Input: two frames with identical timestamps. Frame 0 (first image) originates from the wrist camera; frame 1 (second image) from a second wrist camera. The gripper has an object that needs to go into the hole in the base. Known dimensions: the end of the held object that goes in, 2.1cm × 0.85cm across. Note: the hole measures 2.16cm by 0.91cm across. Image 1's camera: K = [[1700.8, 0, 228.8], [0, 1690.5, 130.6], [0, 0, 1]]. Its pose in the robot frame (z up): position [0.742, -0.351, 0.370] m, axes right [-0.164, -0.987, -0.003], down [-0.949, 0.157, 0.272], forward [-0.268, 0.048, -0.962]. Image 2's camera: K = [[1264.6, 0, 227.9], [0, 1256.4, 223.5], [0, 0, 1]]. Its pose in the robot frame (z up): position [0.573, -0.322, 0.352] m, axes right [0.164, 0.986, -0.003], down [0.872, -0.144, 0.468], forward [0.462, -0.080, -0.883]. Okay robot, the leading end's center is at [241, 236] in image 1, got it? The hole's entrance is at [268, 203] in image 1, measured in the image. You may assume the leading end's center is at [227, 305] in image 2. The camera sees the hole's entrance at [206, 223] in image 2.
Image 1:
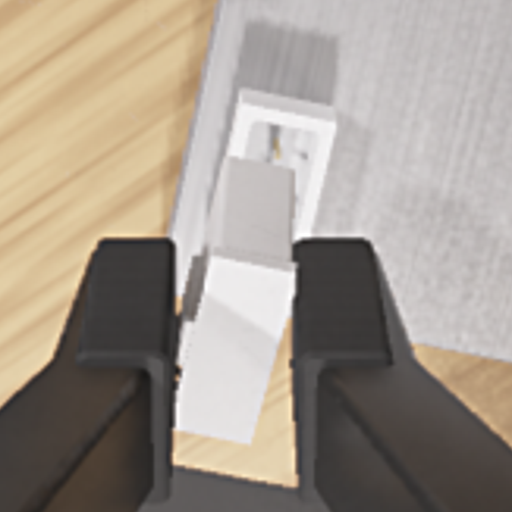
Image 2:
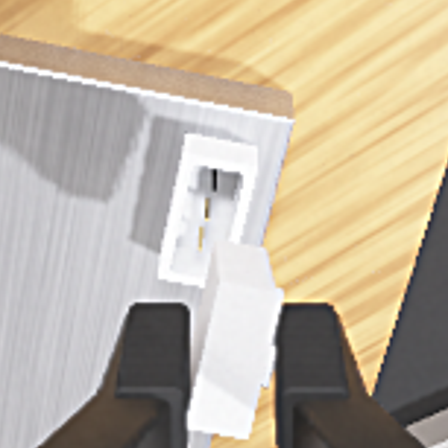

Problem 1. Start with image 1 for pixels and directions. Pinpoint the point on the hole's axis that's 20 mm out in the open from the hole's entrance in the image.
[271, 256]
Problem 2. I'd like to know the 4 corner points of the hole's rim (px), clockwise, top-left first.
[251, 118], [321, 132], [284, 286], [216, 272]
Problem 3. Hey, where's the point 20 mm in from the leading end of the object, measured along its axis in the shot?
[233, 333]
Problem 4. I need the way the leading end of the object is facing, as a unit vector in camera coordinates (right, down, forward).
[0.05, -0.47, 0.88]
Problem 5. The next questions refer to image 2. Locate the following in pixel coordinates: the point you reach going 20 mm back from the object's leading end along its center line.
[232, 352]
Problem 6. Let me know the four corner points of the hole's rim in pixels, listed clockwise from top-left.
[192, 163], [246, 173], [219, 281], [168, 272]
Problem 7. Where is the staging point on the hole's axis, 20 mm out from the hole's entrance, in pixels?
[204, 282]
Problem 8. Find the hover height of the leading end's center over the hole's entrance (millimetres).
22 mm
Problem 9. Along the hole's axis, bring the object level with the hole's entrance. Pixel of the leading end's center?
[227, 239]
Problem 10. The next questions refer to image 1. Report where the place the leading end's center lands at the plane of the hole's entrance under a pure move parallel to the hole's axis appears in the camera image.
[240, 180]
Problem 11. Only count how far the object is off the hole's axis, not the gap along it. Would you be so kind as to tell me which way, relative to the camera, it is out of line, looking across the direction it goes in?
Toward the camera
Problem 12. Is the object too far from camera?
No
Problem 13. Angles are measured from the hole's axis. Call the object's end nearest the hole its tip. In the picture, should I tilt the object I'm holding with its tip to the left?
Yes
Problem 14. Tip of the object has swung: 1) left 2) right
2
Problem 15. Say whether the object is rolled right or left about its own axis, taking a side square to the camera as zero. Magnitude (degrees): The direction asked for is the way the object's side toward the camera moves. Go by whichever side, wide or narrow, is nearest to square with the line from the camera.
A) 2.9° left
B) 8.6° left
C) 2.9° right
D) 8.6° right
D
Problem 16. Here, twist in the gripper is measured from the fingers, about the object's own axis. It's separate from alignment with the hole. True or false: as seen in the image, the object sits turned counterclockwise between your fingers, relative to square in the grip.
False
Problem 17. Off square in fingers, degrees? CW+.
+12.3°
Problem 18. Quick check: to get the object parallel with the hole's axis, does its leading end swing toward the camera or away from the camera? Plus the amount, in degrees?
Away, 11.9°
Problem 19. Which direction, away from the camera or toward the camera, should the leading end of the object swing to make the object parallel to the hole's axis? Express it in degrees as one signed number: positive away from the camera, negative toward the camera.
11.9
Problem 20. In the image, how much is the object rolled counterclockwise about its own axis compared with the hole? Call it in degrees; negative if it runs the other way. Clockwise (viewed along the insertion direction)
-0.6
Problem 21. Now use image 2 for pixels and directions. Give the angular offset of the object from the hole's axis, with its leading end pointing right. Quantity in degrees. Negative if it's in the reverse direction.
-2.2
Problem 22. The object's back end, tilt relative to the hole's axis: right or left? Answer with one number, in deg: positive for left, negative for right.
-2.2
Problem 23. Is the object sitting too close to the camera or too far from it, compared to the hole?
Too far
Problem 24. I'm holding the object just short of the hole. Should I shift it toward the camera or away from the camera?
I should shift it toward the camera.
